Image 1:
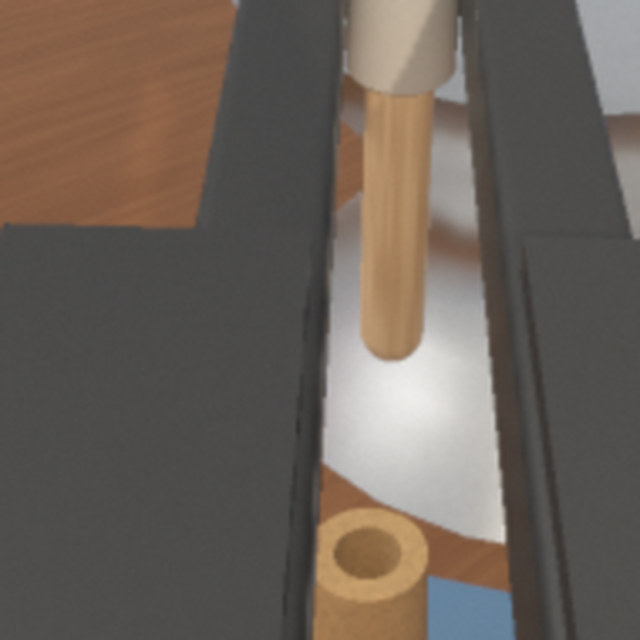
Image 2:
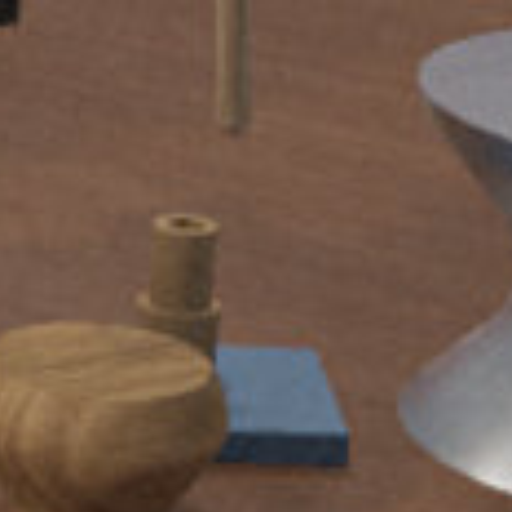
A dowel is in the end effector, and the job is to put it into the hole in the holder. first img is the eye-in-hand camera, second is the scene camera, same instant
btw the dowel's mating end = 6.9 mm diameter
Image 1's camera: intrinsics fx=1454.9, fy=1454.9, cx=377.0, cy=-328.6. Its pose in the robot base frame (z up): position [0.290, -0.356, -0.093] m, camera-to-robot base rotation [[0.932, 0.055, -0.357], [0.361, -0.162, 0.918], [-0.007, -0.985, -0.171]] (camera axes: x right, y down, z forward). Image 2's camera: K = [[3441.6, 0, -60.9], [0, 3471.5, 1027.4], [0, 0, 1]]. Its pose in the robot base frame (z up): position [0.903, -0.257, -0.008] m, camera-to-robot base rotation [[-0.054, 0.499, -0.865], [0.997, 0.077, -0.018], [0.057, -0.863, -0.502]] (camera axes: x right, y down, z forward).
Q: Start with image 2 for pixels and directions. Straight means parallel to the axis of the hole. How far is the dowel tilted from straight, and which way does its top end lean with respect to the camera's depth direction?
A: 5 degrees, top end toward the camera
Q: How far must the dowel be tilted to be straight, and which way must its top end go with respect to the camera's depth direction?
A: 5 degrees, top end away from the camera
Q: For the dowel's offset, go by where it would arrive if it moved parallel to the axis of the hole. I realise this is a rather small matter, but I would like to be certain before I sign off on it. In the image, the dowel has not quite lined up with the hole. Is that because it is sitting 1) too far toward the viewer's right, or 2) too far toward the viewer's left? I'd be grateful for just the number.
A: 1
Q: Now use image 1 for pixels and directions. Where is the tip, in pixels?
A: [391, 352]
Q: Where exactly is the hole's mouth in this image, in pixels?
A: [367, 552]
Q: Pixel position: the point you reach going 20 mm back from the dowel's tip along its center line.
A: [396, 193]
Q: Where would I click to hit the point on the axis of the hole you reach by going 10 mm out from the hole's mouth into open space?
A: [366, 466]
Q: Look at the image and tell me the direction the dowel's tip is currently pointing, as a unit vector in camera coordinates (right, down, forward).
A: [-0.02, 0.96, 0.29]
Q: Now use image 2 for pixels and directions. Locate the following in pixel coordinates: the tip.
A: [234, 135]
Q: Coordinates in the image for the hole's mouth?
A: [186, 224]
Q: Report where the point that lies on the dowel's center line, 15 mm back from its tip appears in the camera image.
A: [234, 58]
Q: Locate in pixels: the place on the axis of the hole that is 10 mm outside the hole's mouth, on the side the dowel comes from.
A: [191, 173]
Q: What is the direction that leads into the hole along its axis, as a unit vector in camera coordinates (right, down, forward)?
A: [-0.06, 0.86, 0.50]
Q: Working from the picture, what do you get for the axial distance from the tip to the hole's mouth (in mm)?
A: 18.0
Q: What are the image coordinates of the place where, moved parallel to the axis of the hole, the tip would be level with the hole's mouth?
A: [225, 226]
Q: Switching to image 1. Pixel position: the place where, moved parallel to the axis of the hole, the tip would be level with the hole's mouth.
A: [392, 502]
